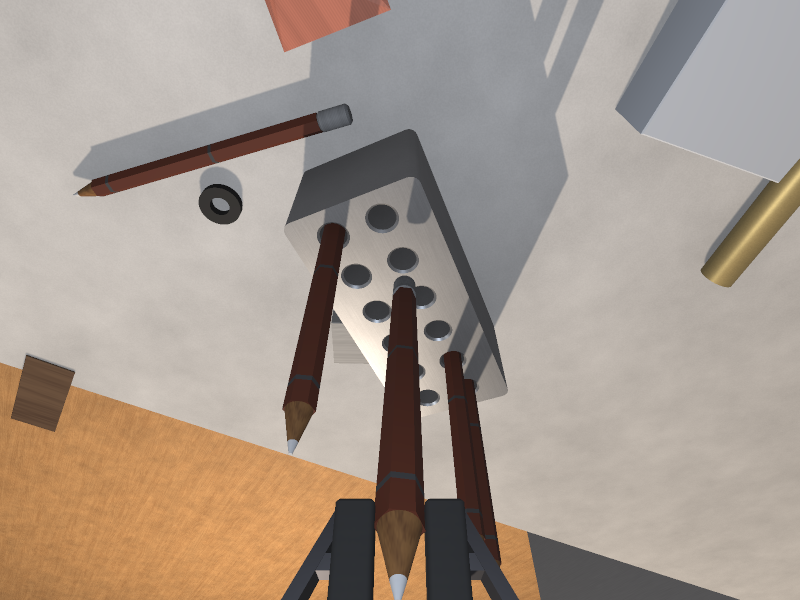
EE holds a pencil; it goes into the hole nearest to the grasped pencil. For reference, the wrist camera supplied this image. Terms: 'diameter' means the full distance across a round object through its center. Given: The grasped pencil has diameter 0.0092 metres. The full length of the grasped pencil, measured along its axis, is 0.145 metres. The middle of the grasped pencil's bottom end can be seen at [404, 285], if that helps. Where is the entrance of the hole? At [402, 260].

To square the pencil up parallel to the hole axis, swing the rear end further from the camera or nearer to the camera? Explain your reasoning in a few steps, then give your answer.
If it were straight, the pencil would be seen about 37° from end-on
It's seen about 19° from end-on
Its rear end leans 37 - 19 = 18° nearer to the camera, so its leading end points further from the camera
Answer: Further
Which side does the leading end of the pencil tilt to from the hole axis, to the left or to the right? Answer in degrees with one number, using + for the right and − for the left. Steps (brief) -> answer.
Leading end at [404, 285]
50 mm back along its center line: [403, 334]
If it were straight, that would be at [405, 373]
The difference has a component of 1.7 px to the left
At about 3.0 px/mm, that's 1.7 / 3.0 = 0.6 mm
Its rear end leans asin(0.6 / 50) = 1° that way, so its leading end points to the right
Answer: 1
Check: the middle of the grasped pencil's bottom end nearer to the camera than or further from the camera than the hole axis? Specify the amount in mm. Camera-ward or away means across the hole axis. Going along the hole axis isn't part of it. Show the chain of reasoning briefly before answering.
Leading end at [404, 285], hole at [402, 260]
Gap along the axis ≈ 11.6 mm
Pushed straight in, it lands at [404, 269]
Its miss has a component of 8.8 px further from the camera
Scale that way ≈ 1.9 px/mm
Offset = 8.8 / 1.9 = 4.6 mm
Answer: Further, 4.6 mm
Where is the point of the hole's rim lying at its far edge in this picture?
[403, 271]
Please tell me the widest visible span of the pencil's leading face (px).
17 px
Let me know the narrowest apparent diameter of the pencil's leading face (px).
16 px
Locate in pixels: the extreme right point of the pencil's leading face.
[413, 285]
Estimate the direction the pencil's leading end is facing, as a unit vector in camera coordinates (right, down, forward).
[0.02, -0.35, 0.94]
